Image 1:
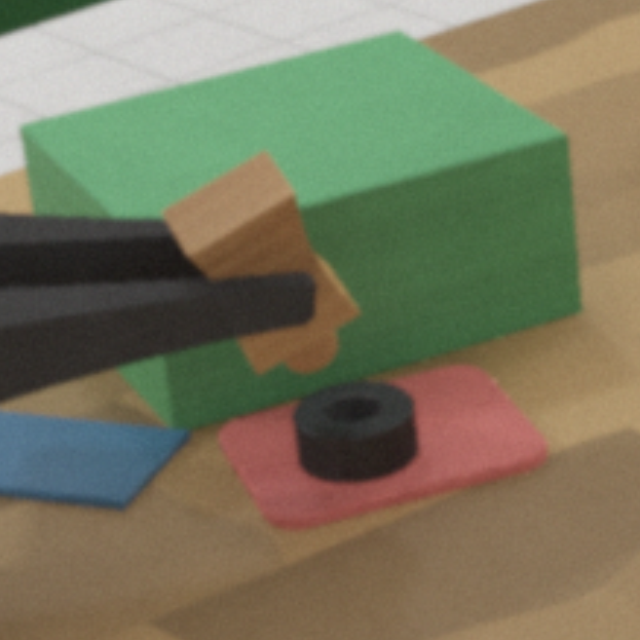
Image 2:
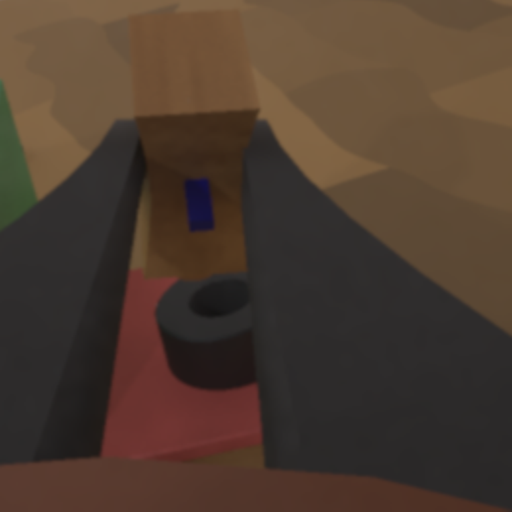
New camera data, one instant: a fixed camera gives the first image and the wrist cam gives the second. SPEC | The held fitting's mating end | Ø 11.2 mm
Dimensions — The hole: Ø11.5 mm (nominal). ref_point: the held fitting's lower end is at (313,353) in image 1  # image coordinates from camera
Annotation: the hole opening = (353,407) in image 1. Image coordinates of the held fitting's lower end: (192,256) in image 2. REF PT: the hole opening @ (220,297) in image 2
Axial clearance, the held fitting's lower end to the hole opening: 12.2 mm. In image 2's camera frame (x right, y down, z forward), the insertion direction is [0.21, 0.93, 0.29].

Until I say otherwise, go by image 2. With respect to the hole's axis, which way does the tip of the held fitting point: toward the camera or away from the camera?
Away
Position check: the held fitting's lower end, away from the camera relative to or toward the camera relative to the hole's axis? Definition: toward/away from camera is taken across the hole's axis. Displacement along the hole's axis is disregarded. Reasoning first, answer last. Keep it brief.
Image 2: tip at (192,256), hole at (220,297)
Image 1: tip at (313,353), hole at (353,407)
Let g be the gap along the axis, d the offset away from image 2's camera, and s the offset to the right in image 2
s ≈ -3.1 mm
In image 2 it looks 7.3 mm out along the axis: 0.85 g + 0.53 d + 0.01 s = 7.3
In image 1 it looks -6.4 mm across the axis (right is positive): 0.95 d + 0.32 s = -6.4
Solving: g = 12.2 mm, d = -5.7 mm
=> Toward
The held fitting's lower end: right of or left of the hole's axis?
Left
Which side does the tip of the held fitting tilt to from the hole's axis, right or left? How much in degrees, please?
Left, 9°
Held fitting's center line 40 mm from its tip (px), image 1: (230,207)
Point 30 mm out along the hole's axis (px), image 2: (183,141)
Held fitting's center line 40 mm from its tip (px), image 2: (190,66)
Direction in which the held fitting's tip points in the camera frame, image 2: [0.00, 0.80, 0.60]
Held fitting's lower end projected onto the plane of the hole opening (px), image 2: (207,319)
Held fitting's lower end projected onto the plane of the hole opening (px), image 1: (320,409)
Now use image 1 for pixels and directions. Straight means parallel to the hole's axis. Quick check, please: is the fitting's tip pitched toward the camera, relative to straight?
No
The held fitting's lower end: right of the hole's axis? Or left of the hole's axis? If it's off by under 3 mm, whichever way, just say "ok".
Left
